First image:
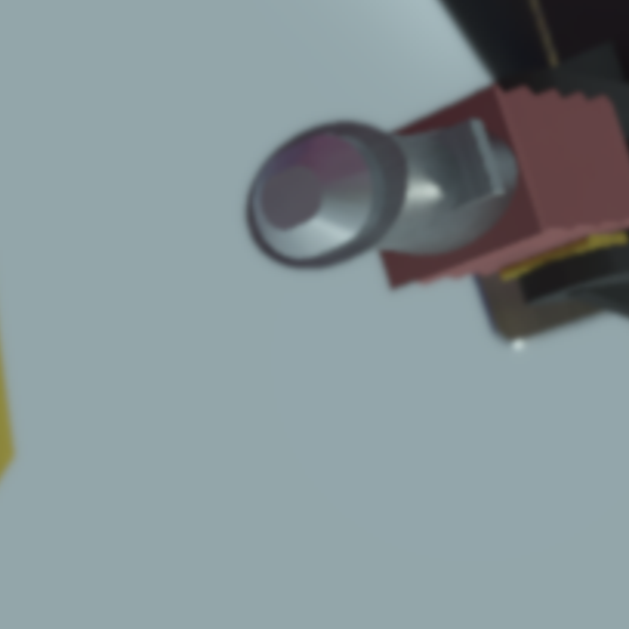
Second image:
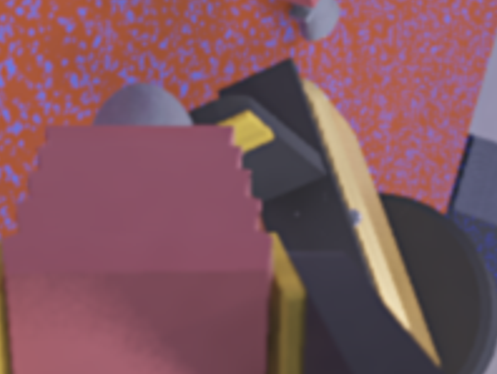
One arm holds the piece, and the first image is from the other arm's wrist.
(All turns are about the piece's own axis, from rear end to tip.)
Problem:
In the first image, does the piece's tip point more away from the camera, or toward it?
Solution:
Toward
